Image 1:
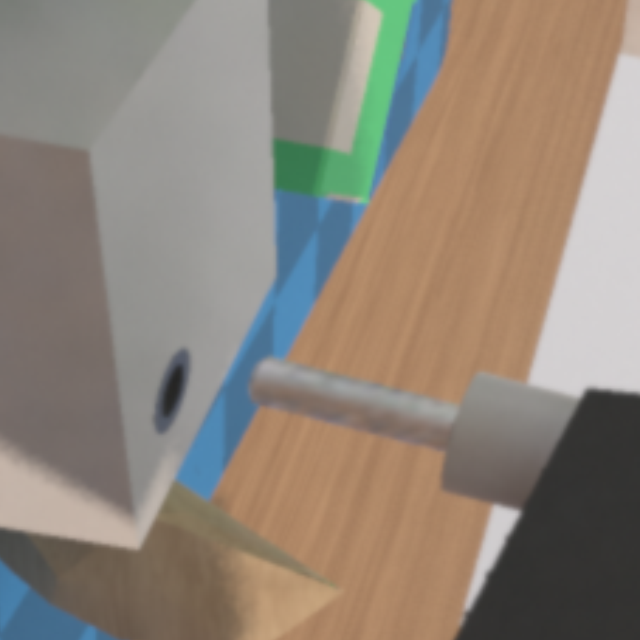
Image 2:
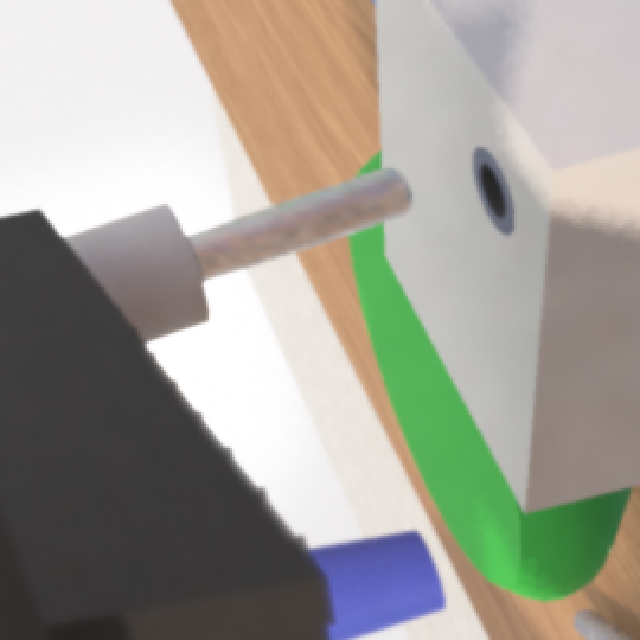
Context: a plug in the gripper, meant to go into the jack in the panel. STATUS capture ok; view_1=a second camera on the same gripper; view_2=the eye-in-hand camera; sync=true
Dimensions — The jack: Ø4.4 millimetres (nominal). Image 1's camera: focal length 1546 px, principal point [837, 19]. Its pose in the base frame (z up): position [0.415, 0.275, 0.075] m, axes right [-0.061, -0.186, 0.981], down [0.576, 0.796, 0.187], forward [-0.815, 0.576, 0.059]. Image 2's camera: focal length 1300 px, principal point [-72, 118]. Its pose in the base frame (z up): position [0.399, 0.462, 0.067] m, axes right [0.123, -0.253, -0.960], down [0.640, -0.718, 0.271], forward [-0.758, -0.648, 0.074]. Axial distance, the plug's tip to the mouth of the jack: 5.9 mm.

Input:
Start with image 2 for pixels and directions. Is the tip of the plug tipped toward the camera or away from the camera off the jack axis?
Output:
Away
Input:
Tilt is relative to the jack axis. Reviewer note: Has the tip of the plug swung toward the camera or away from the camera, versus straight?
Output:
The tip has swung 4° away from the camera.
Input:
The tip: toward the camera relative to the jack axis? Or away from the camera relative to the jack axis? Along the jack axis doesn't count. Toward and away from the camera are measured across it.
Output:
Away
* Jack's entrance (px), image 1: [172, 390]
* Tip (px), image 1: [255, 378]
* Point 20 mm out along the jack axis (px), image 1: [413, 432]
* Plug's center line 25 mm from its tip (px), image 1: [542, 451]
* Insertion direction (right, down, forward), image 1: [-0.98, -0.19, -0.06]
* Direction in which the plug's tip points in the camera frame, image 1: [-0.97, -0.25, 0.01]
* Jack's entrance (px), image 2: [493, 190]
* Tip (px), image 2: [404, 188]
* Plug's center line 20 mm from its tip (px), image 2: [162, 270]
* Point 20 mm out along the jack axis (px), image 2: [238, 259]
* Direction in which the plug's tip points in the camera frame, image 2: [0.95, -0.32, 0.00]
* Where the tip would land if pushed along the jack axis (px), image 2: [478, 168]
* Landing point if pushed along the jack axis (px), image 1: [185, 366]
